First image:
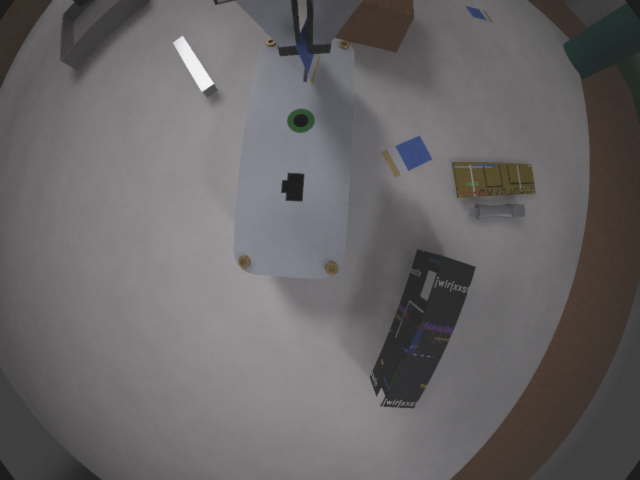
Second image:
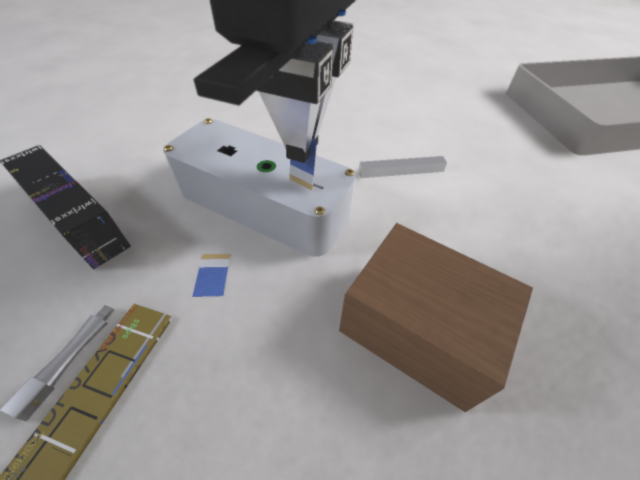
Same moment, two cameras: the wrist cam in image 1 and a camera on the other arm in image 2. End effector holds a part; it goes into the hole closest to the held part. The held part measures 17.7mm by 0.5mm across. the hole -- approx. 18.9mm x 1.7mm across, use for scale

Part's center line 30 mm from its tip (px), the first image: [301, 30]
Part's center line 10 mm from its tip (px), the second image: [301, 169]
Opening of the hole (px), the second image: [309, 182]
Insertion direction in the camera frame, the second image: [-0.03, 0.64, 0.77]
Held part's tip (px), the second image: [300, 184]
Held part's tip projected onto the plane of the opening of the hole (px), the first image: [316, 72]
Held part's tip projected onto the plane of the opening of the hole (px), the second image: [300, 185]
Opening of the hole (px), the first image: [306, 67]
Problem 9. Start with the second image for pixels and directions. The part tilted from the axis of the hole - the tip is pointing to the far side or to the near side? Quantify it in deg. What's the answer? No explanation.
Near side, 10 degrees
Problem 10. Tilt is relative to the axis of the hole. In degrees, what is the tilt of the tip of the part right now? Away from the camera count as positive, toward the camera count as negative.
-10°
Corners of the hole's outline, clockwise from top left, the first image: [306, 53], [310, 53], [306, 81], [303, 81]
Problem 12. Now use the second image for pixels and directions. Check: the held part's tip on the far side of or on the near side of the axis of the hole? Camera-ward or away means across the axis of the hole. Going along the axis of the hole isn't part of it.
Near side
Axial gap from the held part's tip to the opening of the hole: 1 mm
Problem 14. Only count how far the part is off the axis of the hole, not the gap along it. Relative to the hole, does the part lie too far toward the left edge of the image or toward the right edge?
It lies too far toward the left edge.
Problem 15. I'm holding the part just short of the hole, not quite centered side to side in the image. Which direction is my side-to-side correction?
Rightward.
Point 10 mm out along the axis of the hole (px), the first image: [306, 55]
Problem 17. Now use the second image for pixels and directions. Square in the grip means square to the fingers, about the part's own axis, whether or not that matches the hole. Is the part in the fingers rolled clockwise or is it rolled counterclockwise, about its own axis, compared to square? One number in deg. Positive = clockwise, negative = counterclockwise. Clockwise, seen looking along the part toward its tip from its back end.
17
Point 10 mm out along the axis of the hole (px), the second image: [309, 169]
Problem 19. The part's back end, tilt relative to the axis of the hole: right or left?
Right
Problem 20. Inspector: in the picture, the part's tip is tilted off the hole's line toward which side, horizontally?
Left
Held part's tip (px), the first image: [316, 71]
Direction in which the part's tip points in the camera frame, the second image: [-0.11, 0.76, 0.64]
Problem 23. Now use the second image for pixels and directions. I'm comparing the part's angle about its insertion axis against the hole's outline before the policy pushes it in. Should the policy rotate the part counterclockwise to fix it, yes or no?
Yes.
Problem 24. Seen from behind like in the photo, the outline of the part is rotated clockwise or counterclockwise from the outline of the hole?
clockwise
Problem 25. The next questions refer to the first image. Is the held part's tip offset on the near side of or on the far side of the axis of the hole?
Near side
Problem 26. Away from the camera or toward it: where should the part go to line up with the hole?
Away from it
